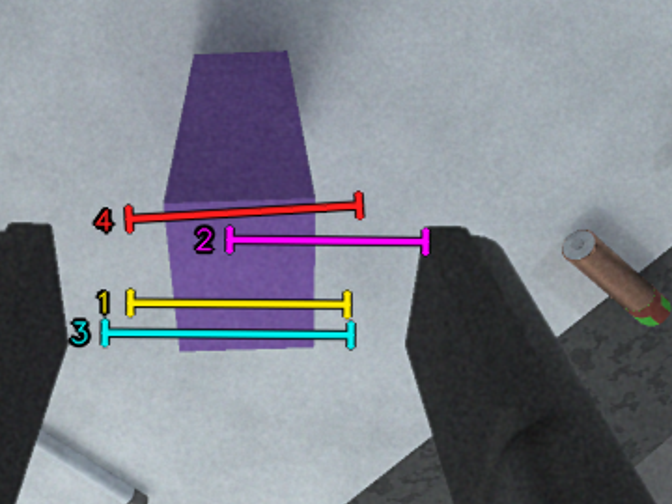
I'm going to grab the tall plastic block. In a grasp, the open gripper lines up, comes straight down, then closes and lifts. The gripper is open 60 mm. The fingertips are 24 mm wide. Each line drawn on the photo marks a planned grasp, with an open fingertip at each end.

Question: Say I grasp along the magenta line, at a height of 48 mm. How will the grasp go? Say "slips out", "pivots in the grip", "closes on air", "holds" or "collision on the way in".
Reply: collision on the way in
